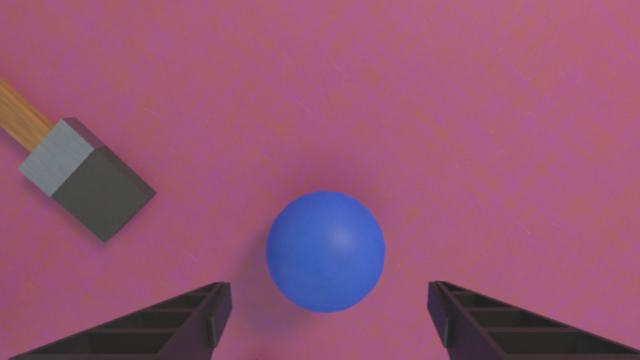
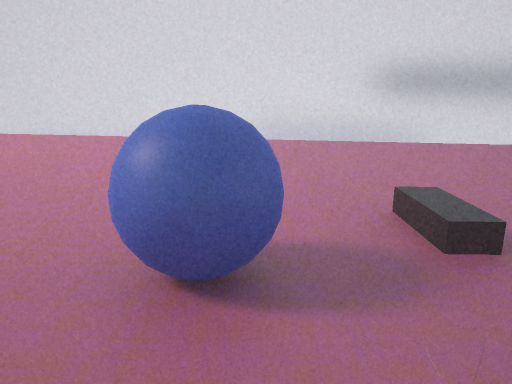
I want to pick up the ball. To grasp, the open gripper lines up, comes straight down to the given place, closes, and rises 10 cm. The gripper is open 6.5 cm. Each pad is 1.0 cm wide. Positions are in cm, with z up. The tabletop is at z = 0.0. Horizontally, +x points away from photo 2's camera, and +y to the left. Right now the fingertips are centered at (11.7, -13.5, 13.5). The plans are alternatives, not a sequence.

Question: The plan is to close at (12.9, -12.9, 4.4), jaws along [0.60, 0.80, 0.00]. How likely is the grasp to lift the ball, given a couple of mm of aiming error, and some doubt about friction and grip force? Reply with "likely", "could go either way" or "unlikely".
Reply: unlikely

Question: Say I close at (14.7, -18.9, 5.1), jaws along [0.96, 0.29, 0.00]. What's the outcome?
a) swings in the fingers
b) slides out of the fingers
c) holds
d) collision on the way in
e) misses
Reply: b

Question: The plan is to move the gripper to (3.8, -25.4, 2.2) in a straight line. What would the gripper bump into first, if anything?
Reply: Nothing
